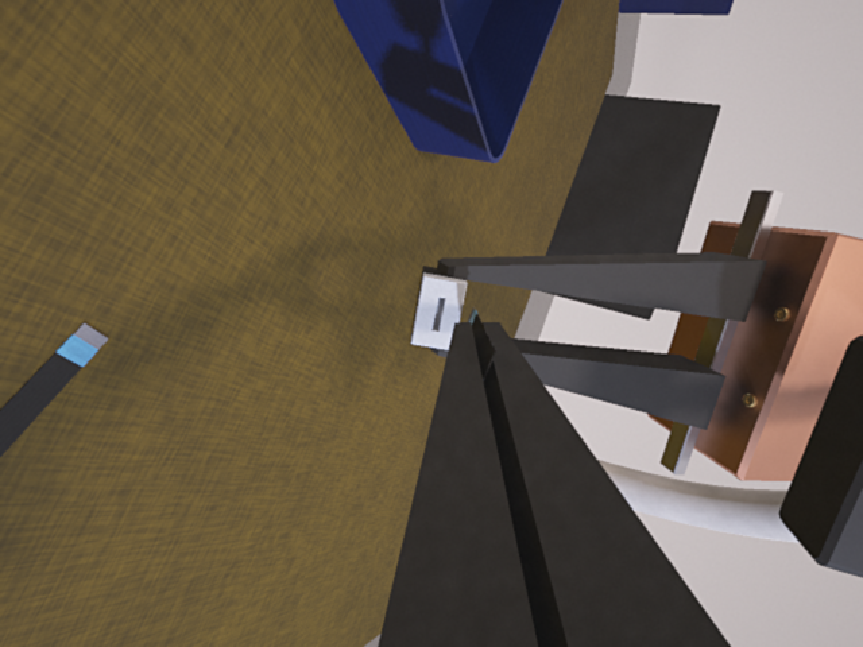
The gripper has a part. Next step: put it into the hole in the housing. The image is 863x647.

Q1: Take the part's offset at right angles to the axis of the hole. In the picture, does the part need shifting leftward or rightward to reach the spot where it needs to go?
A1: It needs shifting leftward.

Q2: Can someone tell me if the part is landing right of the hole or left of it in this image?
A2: It's landing right of it.

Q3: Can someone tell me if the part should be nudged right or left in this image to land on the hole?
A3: It should be nudged left.

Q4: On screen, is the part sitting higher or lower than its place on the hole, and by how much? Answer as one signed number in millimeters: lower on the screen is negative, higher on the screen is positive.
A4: -1.7 mm

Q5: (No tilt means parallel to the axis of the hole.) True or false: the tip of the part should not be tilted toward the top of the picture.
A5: False

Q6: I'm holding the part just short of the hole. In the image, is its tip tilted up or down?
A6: Down

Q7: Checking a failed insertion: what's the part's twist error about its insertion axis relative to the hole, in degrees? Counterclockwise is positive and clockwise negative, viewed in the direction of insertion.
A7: -10°

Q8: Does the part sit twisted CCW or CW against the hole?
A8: It sits twisted 10° CW.

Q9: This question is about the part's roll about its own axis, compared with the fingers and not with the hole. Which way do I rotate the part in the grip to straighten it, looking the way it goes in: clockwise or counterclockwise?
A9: counterclockwise

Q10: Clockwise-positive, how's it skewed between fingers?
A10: +21°
